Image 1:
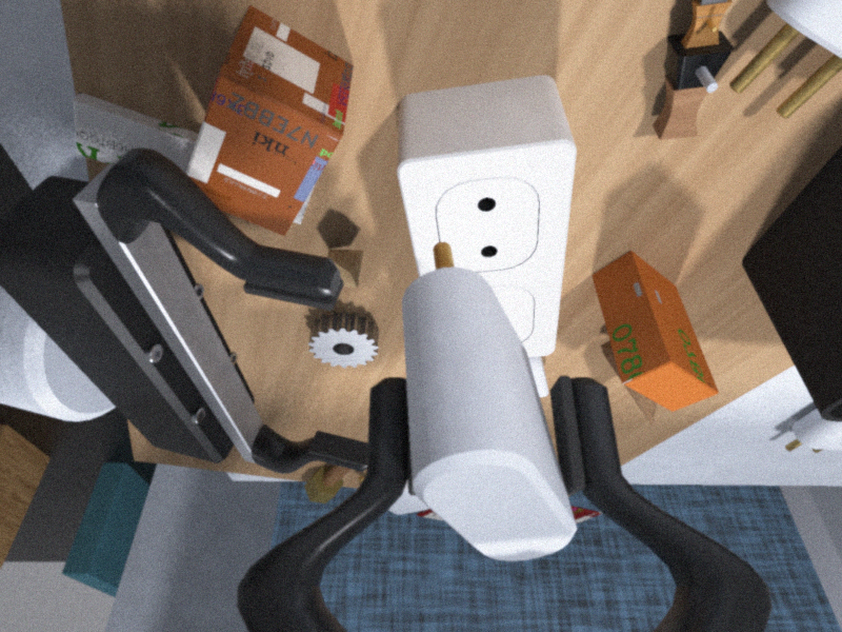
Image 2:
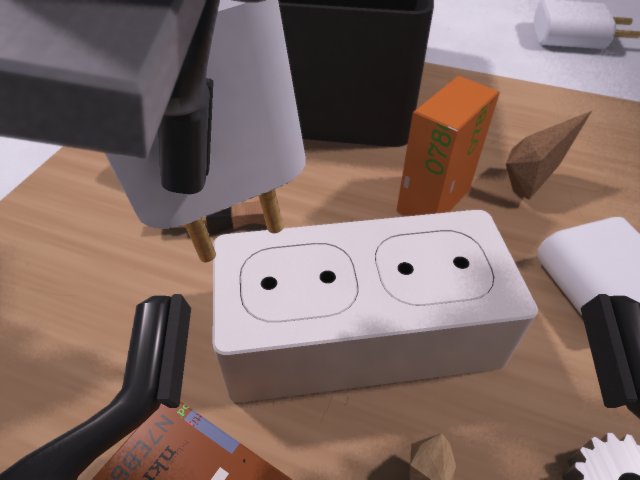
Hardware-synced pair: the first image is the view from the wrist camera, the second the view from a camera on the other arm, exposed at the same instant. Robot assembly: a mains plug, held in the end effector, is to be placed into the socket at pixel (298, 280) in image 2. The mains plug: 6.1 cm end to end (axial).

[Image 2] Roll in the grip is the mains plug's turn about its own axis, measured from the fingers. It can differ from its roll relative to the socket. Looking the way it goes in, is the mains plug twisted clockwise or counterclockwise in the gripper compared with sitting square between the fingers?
It's twisted counterclockwise in the gripper.
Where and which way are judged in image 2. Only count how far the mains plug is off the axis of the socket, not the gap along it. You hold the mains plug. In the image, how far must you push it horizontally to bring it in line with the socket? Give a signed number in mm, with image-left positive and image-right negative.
-14.8 mm
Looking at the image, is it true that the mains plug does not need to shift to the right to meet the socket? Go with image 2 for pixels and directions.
No
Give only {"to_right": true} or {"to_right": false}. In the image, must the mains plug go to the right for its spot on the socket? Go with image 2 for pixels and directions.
{"to_right": true}
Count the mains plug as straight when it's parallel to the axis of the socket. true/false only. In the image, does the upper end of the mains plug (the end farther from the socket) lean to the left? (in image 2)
true
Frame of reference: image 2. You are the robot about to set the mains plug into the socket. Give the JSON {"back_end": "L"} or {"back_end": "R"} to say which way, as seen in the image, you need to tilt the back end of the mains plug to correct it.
{"back_end": "R"}
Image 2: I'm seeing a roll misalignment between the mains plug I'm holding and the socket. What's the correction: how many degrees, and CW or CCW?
18° CW
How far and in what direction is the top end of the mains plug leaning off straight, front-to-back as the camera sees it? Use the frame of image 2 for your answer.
5° away from the camera
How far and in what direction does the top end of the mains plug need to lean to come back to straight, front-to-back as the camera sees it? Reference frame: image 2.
5° toward the camera
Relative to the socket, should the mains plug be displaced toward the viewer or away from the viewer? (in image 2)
Away from the viewer
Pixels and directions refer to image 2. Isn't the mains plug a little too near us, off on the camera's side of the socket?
Yes
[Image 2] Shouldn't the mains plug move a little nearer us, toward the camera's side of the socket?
No
